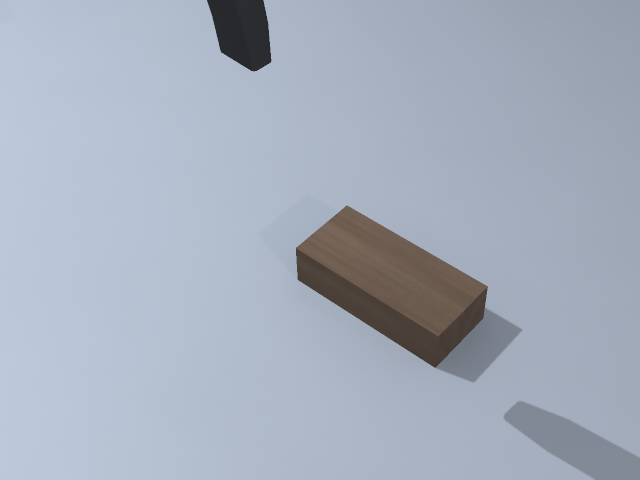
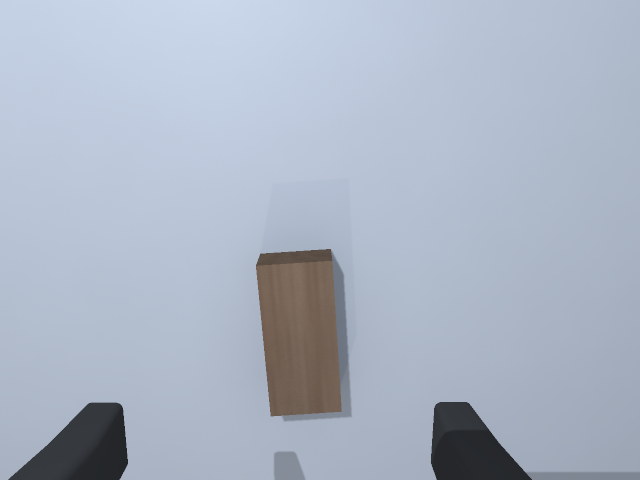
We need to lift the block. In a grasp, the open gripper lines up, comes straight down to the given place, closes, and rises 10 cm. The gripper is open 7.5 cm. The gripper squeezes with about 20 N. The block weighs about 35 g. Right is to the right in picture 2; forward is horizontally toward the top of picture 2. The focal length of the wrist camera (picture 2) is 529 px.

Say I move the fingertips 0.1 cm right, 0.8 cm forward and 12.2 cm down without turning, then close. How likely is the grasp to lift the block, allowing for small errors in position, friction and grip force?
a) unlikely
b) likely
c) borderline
c

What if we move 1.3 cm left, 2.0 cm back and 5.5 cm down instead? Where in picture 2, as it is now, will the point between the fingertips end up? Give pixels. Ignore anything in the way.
(251, 392)

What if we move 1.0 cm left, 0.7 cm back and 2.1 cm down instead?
(251, 411)

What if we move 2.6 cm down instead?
(285, 382)

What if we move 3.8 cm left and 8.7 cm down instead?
(197, 307)
